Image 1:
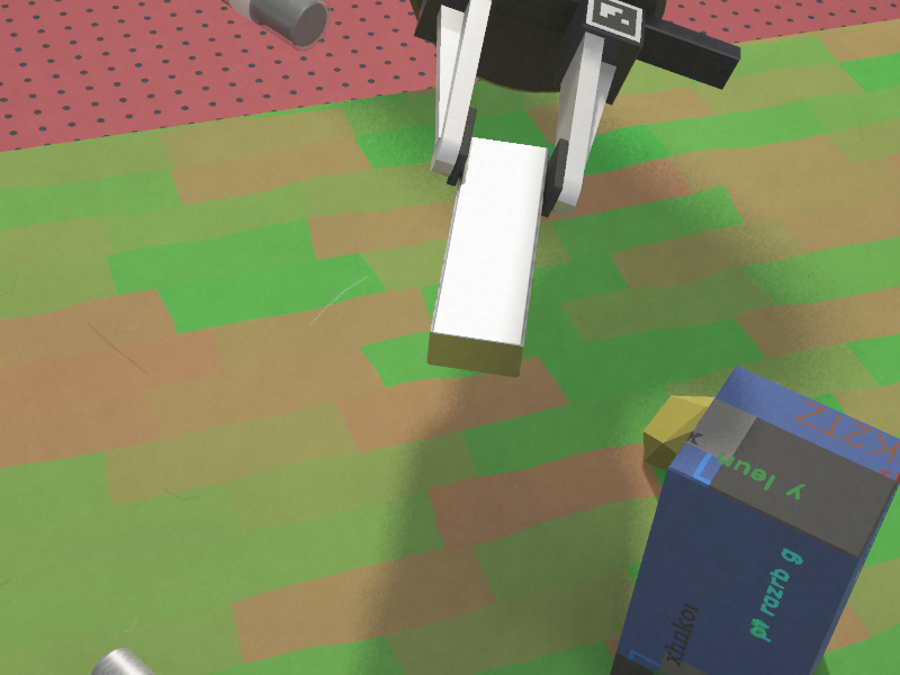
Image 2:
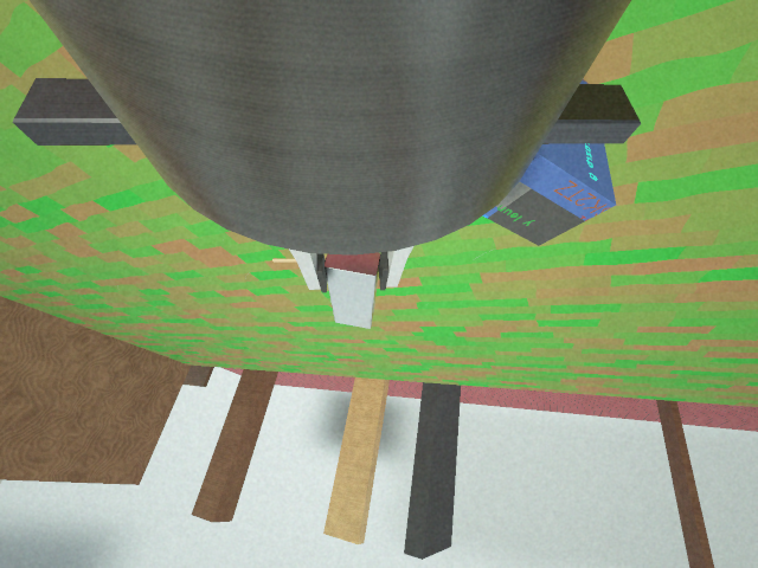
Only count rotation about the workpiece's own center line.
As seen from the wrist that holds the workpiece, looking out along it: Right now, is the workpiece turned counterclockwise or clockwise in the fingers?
clockwise
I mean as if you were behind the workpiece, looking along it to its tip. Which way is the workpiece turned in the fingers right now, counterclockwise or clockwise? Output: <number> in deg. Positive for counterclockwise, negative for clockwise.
-14
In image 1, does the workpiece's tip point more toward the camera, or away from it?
toward
